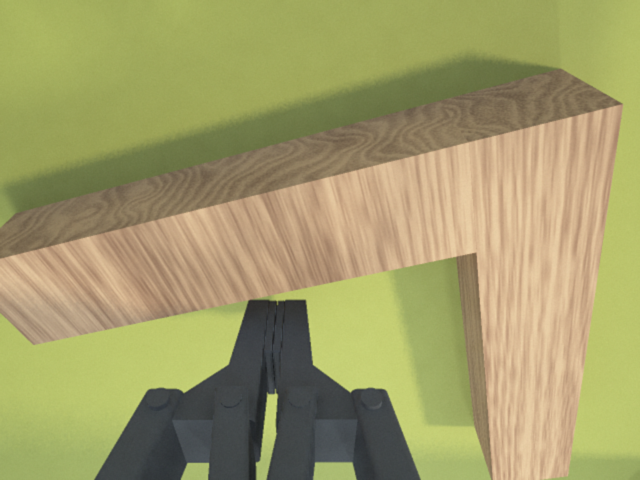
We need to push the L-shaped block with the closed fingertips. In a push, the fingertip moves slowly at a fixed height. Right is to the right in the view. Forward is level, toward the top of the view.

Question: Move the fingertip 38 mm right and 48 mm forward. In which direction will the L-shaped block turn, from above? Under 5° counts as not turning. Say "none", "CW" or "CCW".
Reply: CW
